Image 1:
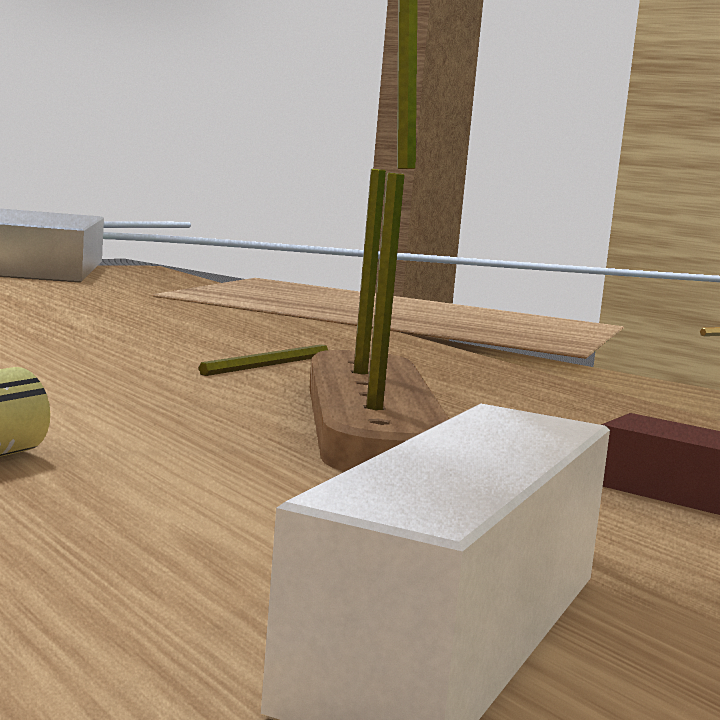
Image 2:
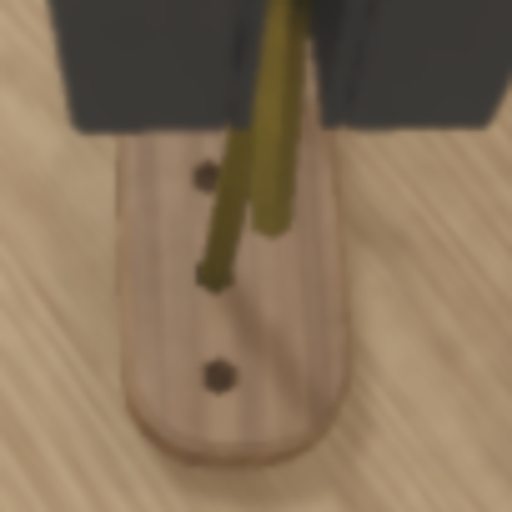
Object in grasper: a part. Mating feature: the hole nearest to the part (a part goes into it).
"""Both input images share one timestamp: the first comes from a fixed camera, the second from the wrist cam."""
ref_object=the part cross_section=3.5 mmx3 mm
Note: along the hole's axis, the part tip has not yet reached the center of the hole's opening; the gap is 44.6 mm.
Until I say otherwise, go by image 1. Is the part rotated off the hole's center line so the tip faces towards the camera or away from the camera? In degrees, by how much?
0°
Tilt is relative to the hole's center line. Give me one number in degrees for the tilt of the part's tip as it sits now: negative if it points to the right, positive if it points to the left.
-5°
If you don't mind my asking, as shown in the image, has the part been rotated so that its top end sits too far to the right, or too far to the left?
Its top end sits 5° too far to the left.
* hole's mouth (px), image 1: (380, 421)
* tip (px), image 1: (406, 168)
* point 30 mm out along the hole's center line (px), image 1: (395, 253)
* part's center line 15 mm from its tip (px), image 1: (407, 78)
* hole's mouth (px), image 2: (219, 376)
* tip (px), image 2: (271, 220)
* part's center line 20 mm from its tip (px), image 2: (278, 109)
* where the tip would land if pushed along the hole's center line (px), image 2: (224, 378)
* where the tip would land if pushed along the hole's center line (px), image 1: (382, 422)
